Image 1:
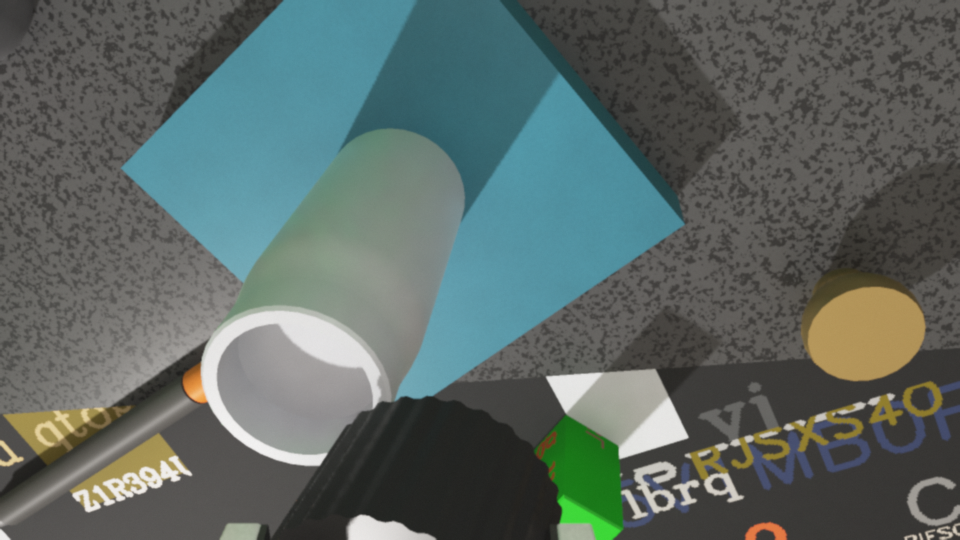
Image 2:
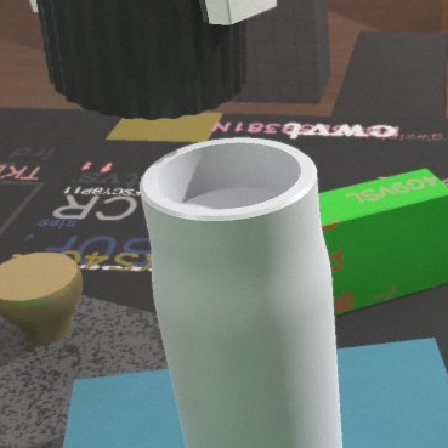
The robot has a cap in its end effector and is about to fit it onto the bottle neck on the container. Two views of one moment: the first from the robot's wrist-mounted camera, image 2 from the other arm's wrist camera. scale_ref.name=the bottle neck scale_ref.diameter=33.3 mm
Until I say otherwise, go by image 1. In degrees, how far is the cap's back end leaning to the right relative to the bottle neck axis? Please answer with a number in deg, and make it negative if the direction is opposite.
-8

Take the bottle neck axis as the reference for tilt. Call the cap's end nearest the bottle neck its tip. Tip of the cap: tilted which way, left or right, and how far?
8° to the right

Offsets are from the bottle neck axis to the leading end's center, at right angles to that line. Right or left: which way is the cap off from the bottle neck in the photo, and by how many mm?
Right, 29 mm

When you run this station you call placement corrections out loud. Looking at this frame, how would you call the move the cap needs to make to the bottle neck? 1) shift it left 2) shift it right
1

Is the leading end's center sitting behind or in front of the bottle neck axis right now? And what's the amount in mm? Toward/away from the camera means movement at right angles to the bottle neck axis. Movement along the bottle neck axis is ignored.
1 mm behind
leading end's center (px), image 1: (443, 496)
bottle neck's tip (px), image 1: (294, 392)
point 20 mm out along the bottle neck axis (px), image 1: (253, 471)
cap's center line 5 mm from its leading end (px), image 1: (433, 517)
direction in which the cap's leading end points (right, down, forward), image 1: [0.26, -0.43, 0.86]
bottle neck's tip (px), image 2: (228, 173)
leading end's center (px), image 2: (150, 71)
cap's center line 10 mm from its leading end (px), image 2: (146, 24)
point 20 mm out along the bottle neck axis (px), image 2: (214, 71)
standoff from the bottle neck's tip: 11 mm
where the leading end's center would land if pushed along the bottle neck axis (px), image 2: (159, 124)
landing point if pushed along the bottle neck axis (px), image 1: (453, 449)

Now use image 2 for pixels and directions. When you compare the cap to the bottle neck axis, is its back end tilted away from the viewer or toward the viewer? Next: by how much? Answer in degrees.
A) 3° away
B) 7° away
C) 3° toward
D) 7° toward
D
